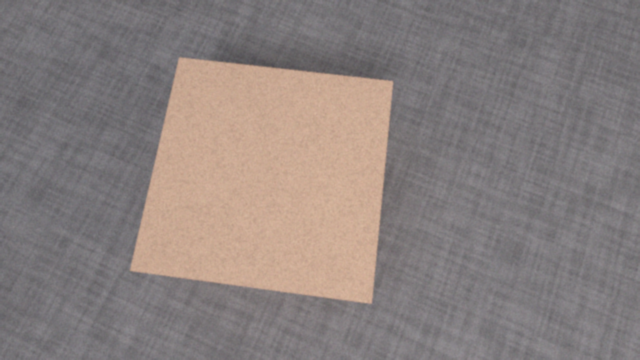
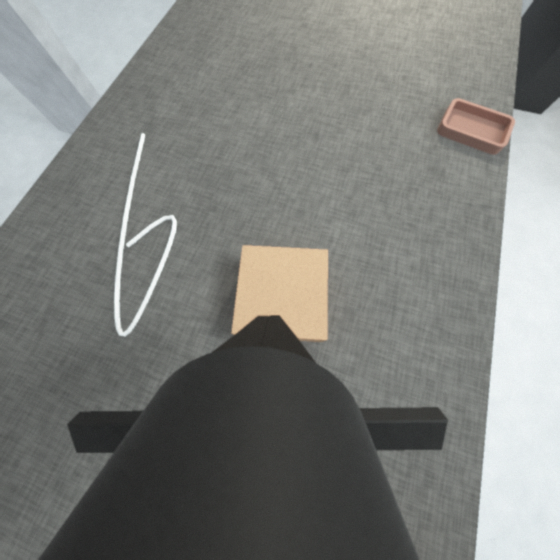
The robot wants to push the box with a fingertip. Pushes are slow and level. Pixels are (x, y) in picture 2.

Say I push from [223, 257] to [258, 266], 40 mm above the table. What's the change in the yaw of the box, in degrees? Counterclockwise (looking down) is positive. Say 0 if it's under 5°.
-6
